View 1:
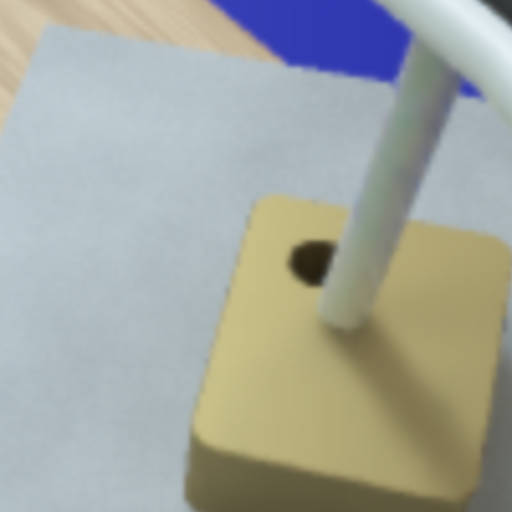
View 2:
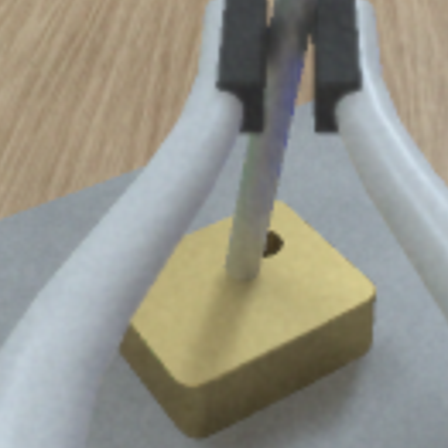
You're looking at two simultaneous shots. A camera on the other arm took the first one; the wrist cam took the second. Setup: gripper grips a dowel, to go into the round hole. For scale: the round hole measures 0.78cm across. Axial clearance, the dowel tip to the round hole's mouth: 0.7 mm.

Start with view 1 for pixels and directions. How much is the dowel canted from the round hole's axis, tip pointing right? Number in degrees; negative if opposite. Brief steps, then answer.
Tip at (342, 310)
30 mm back along its center line: (416, 115)
If it were straight, that would be at (383, 133)
The difference has a component of 29.5 px right
At about 9.58 px/mm, that's 29.5 / 9.58 = 3.1 mm
Its back end leans asin(3.1 / 30) = 6° that way, so its tip points left
Answer: -6
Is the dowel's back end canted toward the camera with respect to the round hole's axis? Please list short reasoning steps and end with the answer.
Tip at (342, 310)
30 mm back along its center line: (416, 115)
If it were straight, that would be at (383, 133)
The difference has a component of 25.5 px away from the camera
At about 6.72 px/mm, that's 25.5 / 6.72 = 3.8 mm
Its back end leans asin(3.8 / 30) = 7° that way, so its tip points toward the camera
Answer: No
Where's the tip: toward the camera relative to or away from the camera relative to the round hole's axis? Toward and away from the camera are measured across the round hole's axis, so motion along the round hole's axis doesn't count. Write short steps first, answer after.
View 1: tip at (342, 310), round hole at (319, 263)
View 2: tip at (242, 268), round hole at (262, 243)
Let g be the gap along the axis, d the offset away from view 1's camera, and s the offset to the right in view 1
s ≈ 4.0 mm
In view 1 it looks -5.1 mm out along the axis: 0.66 g + 0.76 d - 0.01 s = -5.1
In view 2 it looks -3.8 mm across the axis (right is positive): 0.83 d + 0.56 s = -3.8
Solving: g = 0.7 mm, d = -7.3 mm
Answer: Toward
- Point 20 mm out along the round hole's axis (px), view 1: (342, 149)
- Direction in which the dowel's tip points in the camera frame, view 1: [-0.09, 0.62, 0.78]
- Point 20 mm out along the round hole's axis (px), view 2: (260, 161)
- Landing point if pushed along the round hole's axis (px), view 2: (242, 270)
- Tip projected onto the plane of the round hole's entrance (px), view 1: (342, 313)
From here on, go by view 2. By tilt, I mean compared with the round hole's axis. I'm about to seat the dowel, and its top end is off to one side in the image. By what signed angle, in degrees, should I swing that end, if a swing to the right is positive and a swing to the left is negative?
-9°
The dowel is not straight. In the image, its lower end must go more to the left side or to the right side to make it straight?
right
